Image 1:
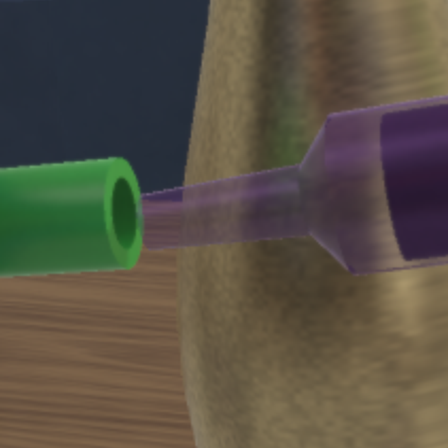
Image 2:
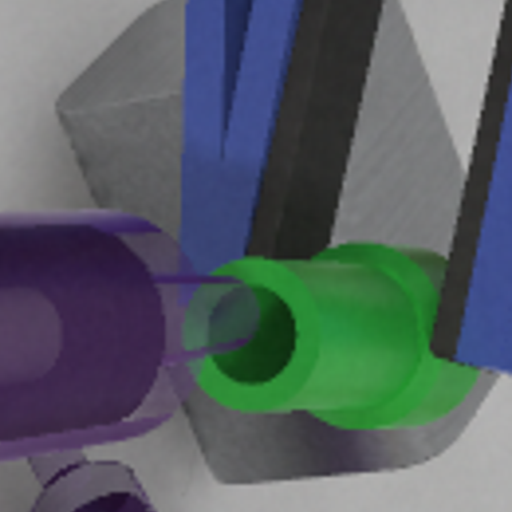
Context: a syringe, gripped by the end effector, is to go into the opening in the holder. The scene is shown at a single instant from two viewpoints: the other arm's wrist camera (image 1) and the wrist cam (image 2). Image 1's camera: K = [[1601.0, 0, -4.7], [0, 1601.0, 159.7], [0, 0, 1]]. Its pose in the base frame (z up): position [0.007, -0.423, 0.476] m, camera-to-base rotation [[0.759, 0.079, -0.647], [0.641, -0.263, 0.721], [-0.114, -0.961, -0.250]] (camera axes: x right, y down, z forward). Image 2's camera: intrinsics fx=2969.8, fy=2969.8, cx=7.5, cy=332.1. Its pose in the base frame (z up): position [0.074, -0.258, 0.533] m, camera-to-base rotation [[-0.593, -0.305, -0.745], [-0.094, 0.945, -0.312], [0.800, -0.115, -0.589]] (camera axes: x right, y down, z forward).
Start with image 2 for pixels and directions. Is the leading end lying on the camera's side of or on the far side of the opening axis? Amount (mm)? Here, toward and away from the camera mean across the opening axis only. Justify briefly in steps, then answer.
Image 2: leading end at x=224, y=313, opening at x=251, y=334
Image 1: leading end at x=145, y=222, opening at x=124, y=213
Let g be the gap along the axis, d the offset away from image 2's camera, and s the offset downward in image 2
s ≈ -1.3 mm
In image 2 it looks 1.7 mm out along the axis: 0.45 g + 0.89 d + 0.01 s = 1.7
In image 1 it looks 1.8 mm out along the axis: 0.94 g + 0.05 d + 0.33 s = 1.8
Solving: g = 2.3 mm, d = 0.7 mm
Answer: 0.7 mm to the far side

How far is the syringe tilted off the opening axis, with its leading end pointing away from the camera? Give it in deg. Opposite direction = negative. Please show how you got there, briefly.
If it were straight, the syringe would be seen about 27° from end-on
It's seen about 24° from end-on
Its tail end leans 27 - 24 = 3° towards the camera, so its leading end points away from the camera
Answer: +3

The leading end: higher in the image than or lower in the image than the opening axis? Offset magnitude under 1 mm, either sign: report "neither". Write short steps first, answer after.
Leading end at x=224, y=313, opening at x=251, y=334
Gap along the axis ≈ 2.3 mm
Pushed straight in, it lands at x=241, y=313
Its miss has a component of 20.9 px up in the image
Scale that way ≈ 15.92 px/mm
Offset = 20.9 / 15.92 = 1.3 mm
Answer: Higher

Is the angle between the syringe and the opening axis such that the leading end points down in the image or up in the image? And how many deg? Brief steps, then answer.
Leading end at x=224, y=313
20 mm back along its center line: x=78, y=328
If it were straight, that would be at x=61, y=309
The difference has a component of 18.3 px down in the image
At about 17.73 px/mm, that's 18.3 / 17.73 = 1.0 mm
Its tail end leans asin(1.0 / 20) = 3° that way, so its leading end points up in the image
Answer: 3° up

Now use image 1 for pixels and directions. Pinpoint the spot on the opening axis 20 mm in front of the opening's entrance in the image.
x=355, y=195

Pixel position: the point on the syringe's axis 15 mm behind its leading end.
x=320, y=197

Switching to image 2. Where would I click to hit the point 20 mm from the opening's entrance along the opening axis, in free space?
x=92, y=333

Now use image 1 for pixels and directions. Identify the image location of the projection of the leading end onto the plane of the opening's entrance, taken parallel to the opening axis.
x=120, y=224

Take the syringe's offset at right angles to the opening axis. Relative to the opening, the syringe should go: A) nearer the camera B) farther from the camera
B

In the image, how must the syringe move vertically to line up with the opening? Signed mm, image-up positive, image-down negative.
+0.9 mm
